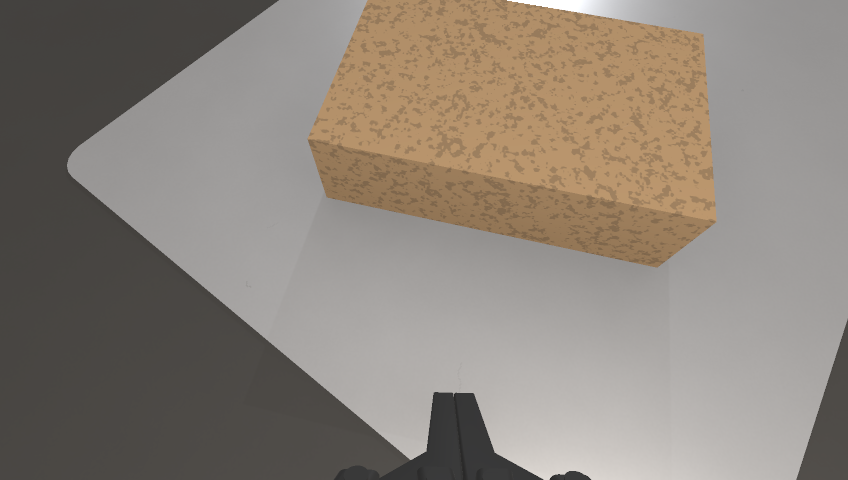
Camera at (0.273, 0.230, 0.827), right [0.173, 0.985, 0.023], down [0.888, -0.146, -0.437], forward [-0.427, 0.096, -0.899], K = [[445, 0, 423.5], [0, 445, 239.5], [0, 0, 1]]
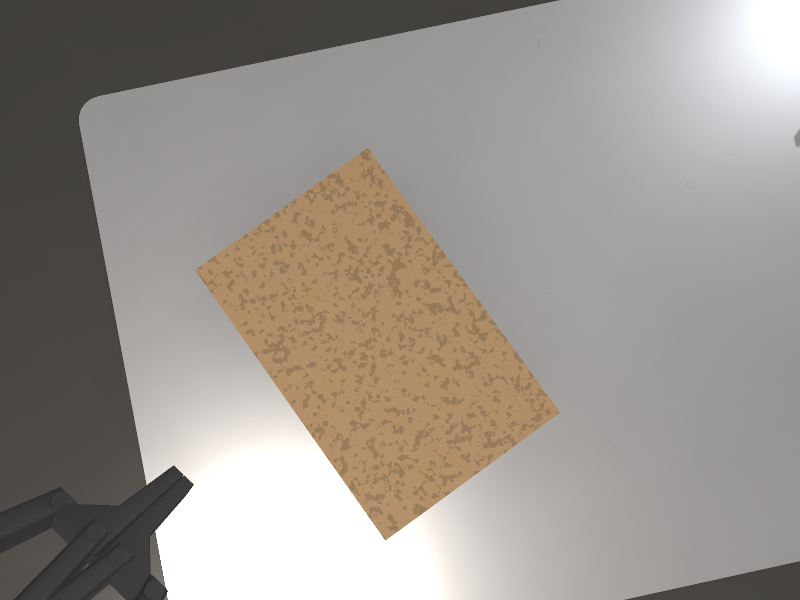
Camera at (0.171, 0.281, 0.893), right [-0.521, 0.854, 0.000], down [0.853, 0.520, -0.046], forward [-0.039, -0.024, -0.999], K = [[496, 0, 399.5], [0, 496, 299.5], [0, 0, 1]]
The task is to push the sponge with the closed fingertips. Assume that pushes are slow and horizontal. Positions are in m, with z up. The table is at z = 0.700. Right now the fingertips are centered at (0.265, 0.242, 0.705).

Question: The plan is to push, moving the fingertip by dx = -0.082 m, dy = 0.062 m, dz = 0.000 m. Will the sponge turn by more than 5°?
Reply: Yes.

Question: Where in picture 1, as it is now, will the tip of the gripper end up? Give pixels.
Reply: (579, 132)

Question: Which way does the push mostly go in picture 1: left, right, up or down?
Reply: up

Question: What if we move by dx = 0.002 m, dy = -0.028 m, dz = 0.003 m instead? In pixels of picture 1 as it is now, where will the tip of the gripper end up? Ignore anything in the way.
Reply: (341, 441)

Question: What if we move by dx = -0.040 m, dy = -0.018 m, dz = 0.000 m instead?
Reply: (364, 281)
